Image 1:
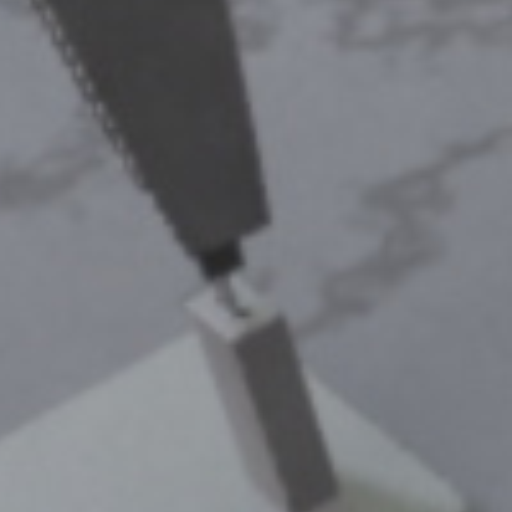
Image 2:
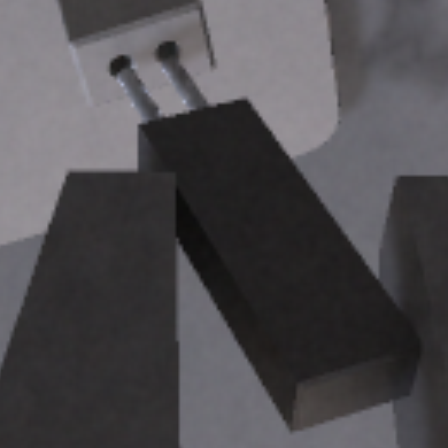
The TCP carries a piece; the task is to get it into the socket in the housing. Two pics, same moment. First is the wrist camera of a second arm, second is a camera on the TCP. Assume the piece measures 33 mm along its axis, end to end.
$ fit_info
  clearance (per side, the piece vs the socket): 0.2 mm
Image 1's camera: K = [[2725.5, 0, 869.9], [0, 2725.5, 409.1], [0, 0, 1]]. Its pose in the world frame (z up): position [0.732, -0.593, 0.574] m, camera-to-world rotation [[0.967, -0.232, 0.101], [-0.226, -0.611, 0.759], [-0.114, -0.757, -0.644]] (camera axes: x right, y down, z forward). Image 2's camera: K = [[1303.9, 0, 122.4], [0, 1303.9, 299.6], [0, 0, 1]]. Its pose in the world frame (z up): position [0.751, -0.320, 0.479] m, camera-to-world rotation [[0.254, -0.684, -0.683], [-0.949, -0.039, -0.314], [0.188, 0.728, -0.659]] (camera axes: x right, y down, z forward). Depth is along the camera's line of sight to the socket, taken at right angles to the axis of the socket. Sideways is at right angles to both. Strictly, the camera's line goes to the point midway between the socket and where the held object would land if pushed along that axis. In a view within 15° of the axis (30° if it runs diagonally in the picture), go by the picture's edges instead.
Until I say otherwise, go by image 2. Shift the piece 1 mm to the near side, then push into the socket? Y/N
No. Swing the piece's tail end 10° left, pivoting on its tip. Turn it 13° counterclockwise, as seen from its tail end. Then make that move, and guide it straight in.
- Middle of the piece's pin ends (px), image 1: (228, 303)
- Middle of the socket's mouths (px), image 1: (233, 305)
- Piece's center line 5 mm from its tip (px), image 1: (218, 271)
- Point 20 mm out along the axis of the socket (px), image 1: (181, 151)
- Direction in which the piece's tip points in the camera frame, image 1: [0.02, 0.66, 0.75]
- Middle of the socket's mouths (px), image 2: (145, 59)
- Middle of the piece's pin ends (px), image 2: (148, 69)
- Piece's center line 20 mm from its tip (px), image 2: (265, 248)
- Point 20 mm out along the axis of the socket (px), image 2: (208, 251)
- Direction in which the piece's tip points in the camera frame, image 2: [-0.36, -0.68, 0.64]
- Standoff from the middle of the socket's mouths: 1 mm
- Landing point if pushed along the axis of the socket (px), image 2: (146, 65)
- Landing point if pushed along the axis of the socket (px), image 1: (229, 308)
